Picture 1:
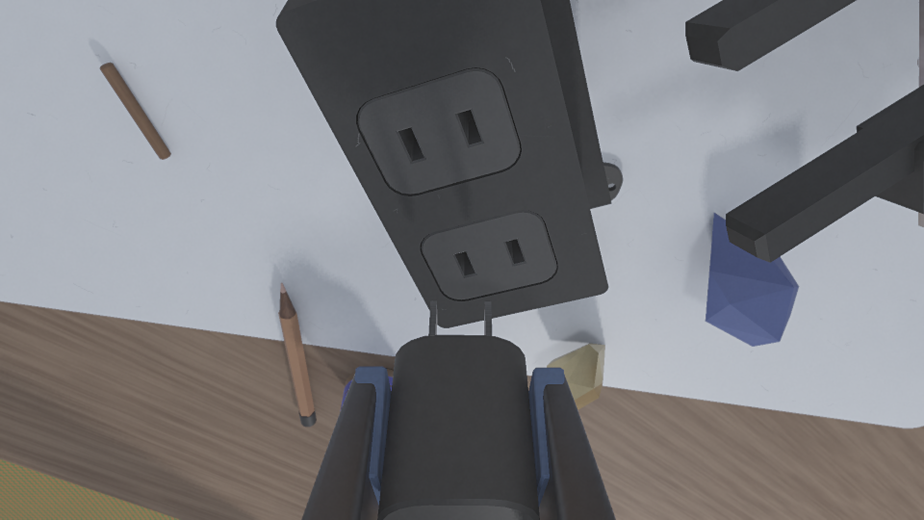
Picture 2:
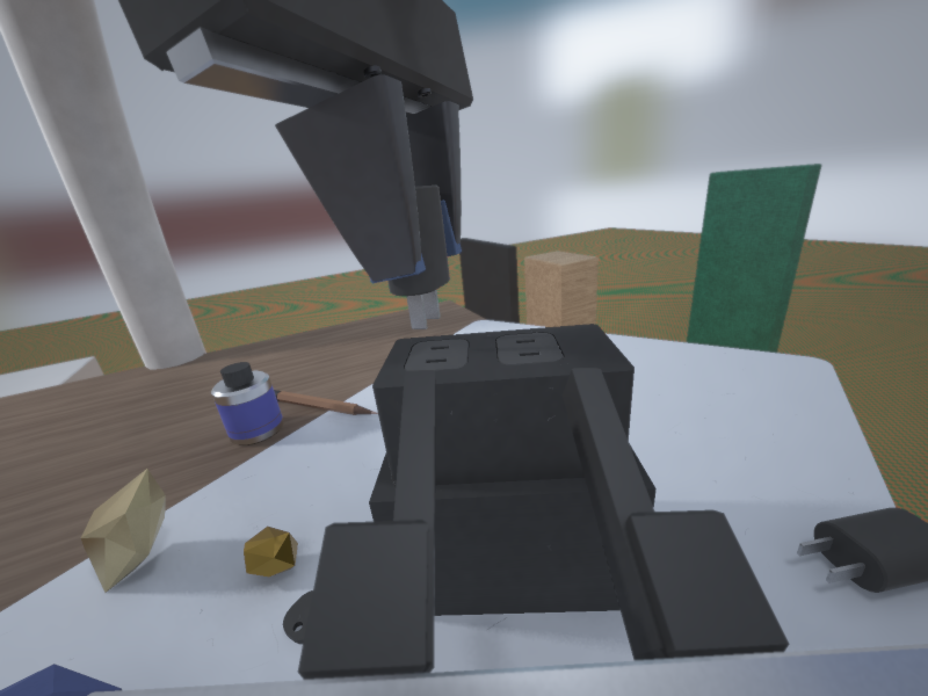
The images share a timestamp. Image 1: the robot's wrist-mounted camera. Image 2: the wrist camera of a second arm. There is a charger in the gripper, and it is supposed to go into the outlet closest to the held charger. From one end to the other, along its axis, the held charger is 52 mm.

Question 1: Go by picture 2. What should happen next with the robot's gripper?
Twist the charger 19 degrees anticlockwise, as seen from its rear end. Move the charger 2.9 mm to the right and 9.5 mm nearer to the camera. Then push it straight in.
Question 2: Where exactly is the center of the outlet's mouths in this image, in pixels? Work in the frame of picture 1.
x=490, y=258
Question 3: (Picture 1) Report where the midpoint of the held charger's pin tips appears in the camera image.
x=460, y=308
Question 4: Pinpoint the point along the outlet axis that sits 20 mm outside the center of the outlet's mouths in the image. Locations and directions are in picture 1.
x=493, y=320
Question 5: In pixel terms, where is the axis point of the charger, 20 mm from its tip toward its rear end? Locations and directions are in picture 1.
x=460, y=378
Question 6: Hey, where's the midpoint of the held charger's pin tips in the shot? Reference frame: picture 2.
x=426, y=323
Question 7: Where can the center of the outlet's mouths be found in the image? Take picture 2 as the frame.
x=438, y=353
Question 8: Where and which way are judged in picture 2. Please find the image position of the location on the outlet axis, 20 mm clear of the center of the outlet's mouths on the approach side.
x=431, y=305
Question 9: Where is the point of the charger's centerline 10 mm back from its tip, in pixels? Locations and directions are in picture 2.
x=423, y=300
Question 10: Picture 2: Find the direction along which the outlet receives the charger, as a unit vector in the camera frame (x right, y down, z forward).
[0.10, 0.92, 0.38]
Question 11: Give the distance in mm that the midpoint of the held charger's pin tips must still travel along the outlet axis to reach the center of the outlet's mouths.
10.0 mm
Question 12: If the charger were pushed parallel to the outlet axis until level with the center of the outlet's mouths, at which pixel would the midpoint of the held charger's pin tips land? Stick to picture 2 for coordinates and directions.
x=429, y=345
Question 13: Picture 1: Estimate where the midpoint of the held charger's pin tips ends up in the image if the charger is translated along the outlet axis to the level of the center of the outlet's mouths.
x=460, y=279
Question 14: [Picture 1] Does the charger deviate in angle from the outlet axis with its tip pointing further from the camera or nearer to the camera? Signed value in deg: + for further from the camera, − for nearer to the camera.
-1
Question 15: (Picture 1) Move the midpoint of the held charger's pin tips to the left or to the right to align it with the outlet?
right
